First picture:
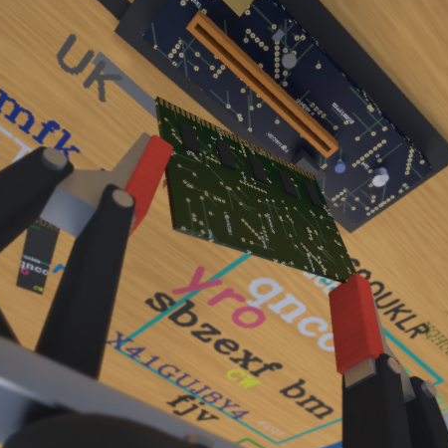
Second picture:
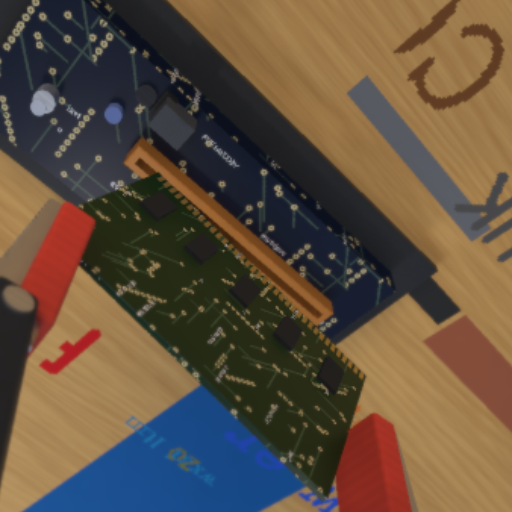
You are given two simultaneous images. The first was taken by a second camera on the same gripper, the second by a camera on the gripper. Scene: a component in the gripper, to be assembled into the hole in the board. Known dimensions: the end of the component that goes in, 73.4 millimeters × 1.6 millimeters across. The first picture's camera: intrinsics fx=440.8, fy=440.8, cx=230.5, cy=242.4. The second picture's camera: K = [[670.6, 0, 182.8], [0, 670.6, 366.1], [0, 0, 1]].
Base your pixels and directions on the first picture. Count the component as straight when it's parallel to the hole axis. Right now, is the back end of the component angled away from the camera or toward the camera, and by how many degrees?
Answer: Away from the camera, 12 degrees
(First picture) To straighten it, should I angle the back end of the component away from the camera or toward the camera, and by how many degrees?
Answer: Toward the camera, 12 degrees
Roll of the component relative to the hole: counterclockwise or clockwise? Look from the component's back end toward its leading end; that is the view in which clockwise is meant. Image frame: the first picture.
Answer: counterclockwise
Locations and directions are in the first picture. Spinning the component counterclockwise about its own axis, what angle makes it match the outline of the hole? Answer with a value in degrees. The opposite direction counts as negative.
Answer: -4
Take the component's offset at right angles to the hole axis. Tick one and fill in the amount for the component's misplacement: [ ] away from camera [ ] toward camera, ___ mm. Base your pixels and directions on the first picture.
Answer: Away from camera, 7.8 mm
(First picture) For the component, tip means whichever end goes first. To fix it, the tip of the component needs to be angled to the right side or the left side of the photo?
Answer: It needs to be angled to the right side.
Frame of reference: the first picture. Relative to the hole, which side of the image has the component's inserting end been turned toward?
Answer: Left
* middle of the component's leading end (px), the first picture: [244, 142]
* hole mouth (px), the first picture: [267, 92]
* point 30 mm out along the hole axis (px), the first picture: [265, 124]
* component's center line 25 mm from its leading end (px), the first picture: [260, 190]
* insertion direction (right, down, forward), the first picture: [0.09, -0.63, 0.77]
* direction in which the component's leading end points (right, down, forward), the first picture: [-0.19, -0.78, 0.60]
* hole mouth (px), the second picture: [235, 244]
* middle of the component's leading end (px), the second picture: [261, 276]
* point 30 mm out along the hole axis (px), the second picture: [231, 301]
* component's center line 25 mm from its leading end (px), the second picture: [231, 309]
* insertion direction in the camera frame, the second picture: [0.09, -0.63, 0.77]
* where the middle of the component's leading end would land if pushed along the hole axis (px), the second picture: [261, 222]
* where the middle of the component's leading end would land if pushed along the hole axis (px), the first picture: [249, 109]
